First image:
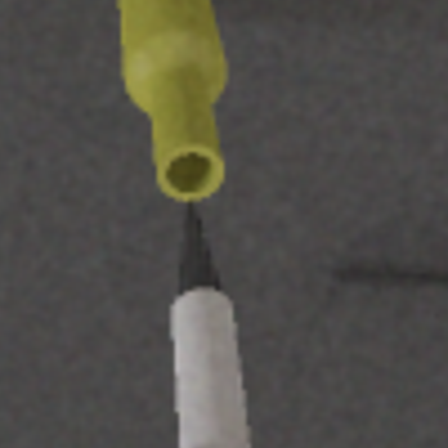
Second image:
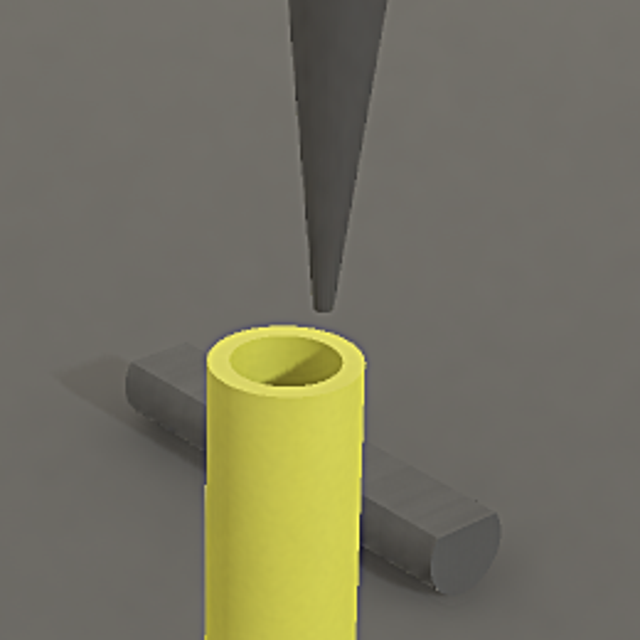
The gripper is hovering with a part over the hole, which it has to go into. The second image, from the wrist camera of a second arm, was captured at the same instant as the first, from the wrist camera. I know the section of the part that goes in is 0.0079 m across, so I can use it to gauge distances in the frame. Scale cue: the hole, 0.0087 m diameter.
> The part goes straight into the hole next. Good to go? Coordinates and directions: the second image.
No. Move the part 2.8 mm left and 3.2 mm toward the camera. Then guide it straight in.
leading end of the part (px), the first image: [190, 202]
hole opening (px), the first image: [190, 173]
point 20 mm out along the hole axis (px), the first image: [200, 242]
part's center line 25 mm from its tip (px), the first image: [200, 295]
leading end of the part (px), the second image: [323, 308]
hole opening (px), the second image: [286, 360]
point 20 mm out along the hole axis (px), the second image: [291, 117]
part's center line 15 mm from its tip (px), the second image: [331, 128]
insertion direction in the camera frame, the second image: [-0.01, 0.92, 0.38]
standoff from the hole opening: 3.0 mm
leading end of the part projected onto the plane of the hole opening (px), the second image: [322, 343]
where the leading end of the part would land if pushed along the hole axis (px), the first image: [189, 192]
